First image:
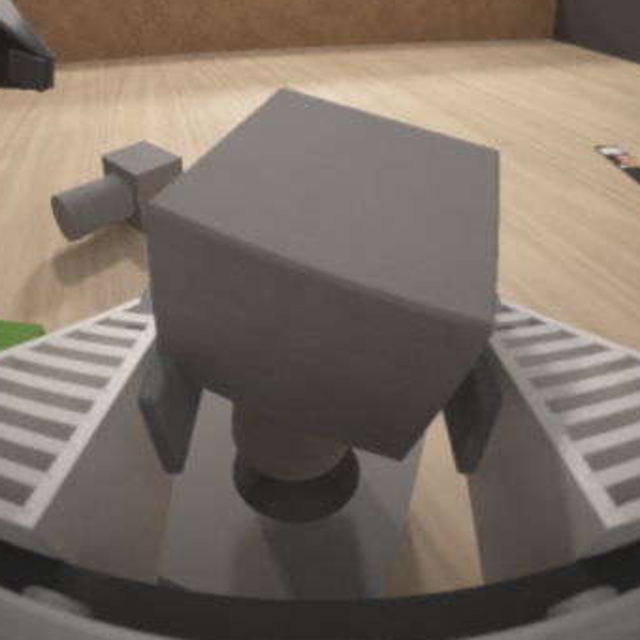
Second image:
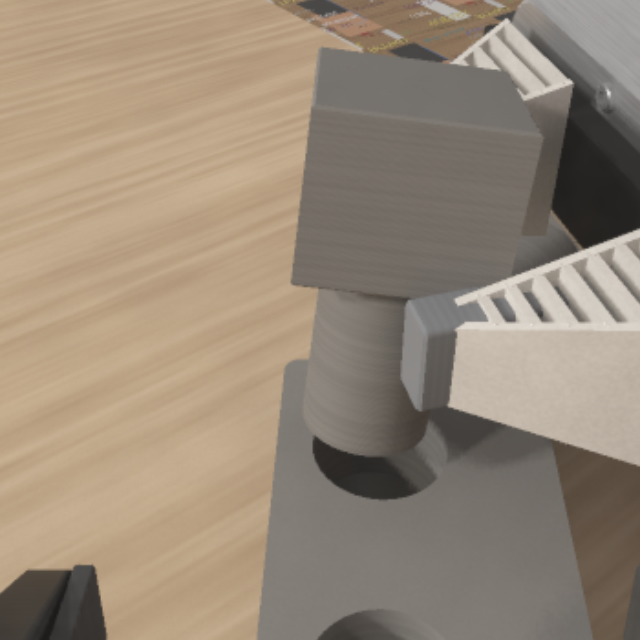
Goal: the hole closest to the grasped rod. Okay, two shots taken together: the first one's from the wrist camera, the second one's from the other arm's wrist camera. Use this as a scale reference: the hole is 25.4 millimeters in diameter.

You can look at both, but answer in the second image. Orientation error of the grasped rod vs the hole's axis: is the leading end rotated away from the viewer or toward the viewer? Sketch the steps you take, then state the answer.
Leading end at x=364, y=416
50 mm back along its center line: x=409, y=155
If it were straight, that would be at x=380, y=176
The difference has a component of 28.3 px away from the viewer
At about 3.35 px/mm, that's 28.3 / 3.35 = 8.4 mm
Its upper end leans asin(8.4 / 50) = 10° that way, so its leading end points toward the viewer
Answer: toward

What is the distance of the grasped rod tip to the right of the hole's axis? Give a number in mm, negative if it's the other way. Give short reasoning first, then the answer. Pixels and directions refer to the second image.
Leading end at x=364, y=416, hole at x=380, y=446
Gap along the axis ≈ 10.2 mm
Pushed straight in, it lands at x=362, y=454
Its miss has a component of 17.0 px to the left
Scale that way ≈ 5.36 px/mm
Offset = 17.0 / 5.36 = 3.2 mm
Answer: -3.2

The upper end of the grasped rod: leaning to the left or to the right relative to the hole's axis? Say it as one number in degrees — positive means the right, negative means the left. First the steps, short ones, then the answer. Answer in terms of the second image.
Leading end at x=364, y=416
50 mm back along its center line: x=409, y=155
If it were straight, that would be at x=380, y=176
The difference has a component of 27.2 px to the right
At about 6.62 px/mm, that's 27.2 / 6.62 = 4.1 mm
Its upper end leans asin(4.1 / 50) = 5° that way, so its leading end points to the left
Answer: 5
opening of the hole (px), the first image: x=296, y=469
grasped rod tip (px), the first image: x=290, y=429
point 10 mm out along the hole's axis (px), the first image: x=296, y=445
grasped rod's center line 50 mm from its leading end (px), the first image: x=340, y=249
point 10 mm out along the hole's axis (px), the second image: x=383, y=408
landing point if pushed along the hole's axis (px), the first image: x=291, y=454
